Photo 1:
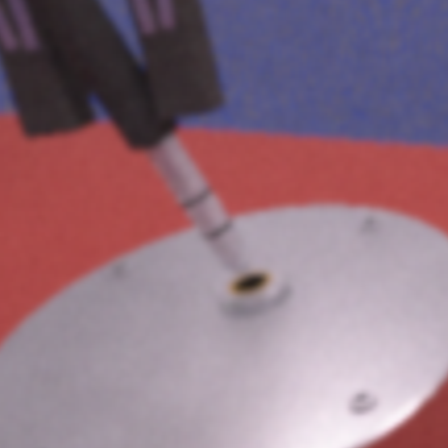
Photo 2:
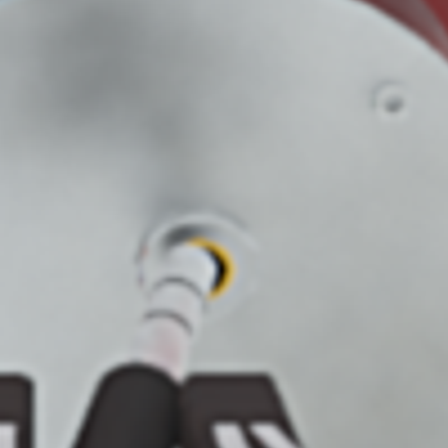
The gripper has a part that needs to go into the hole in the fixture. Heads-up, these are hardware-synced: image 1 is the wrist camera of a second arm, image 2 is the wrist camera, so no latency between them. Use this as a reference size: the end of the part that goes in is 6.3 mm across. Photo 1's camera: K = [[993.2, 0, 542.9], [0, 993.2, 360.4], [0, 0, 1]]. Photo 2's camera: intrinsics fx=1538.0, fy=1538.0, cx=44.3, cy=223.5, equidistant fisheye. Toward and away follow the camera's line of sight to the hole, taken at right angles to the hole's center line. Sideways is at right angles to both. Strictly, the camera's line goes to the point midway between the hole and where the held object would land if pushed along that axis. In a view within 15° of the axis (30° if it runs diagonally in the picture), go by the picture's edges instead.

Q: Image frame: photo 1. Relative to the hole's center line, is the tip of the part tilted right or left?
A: Right

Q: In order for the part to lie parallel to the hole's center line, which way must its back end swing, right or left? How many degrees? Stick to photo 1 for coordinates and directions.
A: 12° right

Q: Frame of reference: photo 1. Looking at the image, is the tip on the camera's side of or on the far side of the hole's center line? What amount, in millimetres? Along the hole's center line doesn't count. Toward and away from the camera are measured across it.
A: 2.9 mm to the far side

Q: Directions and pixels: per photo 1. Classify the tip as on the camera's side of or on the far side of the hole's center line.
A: Far side

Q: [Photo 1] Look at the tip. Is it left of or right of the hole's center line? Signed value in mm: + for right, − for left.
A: -0.4

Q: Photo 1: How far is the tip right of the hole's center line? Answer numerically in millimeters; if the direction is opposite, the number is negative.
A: -0.4
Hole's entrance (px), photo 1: (250, 283)
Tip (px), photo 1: (241, 266)
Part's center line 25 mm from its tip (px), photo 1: (170, 160)
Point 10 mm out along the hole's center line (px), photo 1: (234, 240)
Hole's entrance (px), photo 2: (199, 271)
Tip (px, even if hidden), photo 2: (190, 264)
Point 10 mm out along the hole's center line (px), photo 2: (204, 314)
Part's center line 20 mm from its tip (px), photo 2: (159, 352)
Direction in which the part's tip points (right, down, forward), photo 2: [0.25, -0.46, 0.85]
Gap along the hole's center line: 2.8 mm
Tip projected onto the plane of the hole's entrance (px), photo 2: (188, 252)
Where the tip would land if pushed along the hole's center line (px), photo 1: (245, 277)

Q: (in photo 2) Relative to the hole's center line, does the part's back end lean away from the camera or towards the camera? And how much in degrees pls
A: 3° towards

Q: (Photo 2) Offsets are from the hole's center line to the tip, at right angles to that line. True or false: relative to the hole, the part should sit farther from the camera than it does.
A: True
